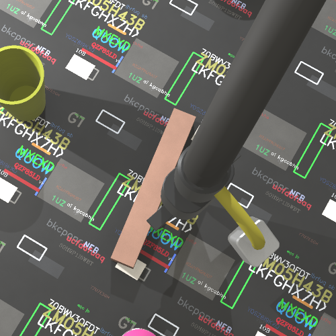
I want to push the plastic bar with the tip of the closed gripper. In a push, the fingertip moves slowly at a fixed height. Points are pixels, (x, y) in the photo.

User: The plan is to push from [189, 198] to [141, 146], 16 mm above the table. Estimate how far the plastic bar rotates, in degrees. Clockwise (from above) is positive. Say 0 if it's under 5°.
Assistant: -29
